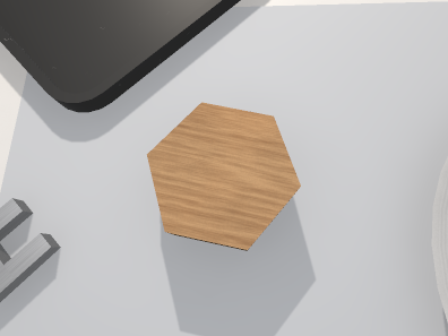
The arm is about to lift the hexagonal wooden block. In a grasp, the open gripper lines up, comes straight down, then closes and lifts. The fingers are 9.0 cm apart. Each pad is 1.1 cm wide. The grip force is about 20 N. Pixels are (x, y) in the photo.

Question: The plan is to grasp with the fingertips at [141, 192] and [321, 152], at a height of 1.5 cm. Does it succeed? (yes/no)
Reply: yes
